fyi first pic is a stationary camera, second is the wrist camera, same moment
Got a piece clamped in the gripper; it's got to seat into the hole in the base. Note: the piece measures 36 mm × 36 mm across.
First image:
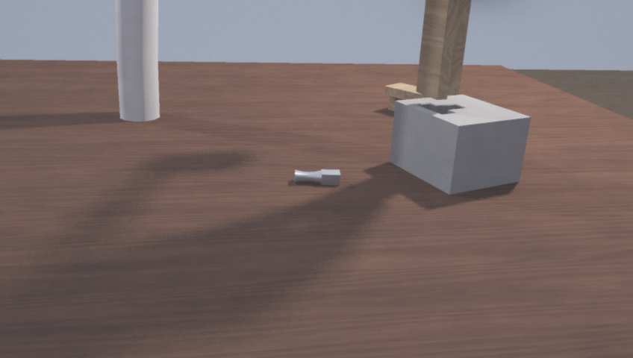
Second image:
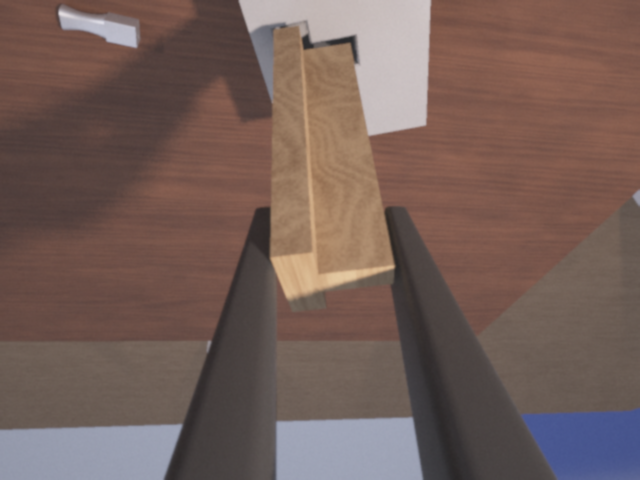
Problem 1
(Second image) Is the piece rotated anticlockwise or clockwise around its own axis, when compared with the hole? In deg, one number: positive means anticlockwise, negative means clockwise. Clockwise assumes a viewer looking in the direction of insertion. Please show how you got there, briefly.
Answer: Across its leading end, its midline runs from [281, 64] to [350, 53]
Matched to the hole, that would run from [281, 66] to [350, 51]
So it's rolled about 3° clockwise
Final answer: -3

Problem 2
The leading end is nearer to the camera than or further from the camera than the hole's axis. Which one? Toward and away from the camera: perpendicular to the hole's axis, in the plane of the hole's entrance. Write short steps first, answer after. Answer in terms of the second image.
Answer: The second image: leading end at [315, 59], hole at [319, 58]
The first image: leading end at [440, 94], hole at [444, 107]
Let g be the gap along the axis, d the offset away from the second image's camera, and s the offset to the right in the second image
s ≈ -1.8 mm
In the second image it looks 0.1 mm out along the axis: 0.5 g + 0.87 d + 0.01 s = 0.1
In the first image it looks 12.2 mm out along the axis: 0.97 g - 0.19 d + 0.14 s = 12.2
Solving: g = 11.6 mm, d = -6.5 mm
Final answer: Nearer

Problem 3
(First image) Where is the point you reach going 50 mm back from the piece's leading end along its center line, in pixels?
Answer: [446, 44]

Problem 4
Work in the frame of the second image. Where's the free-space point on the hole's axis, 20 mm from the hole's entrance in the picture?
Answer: [321, 79]

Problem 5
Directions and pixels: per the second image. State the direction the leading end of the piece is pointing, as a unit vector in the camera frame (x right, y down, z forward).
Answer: [-0.06, -0.81, 0.59]

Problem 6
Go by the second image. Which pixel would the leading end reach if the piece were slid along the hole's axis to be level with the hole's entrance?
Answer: [314, 47]

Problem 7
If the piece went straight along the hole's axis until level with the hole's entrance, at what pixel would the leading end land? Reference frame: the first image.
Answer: [439, 105]
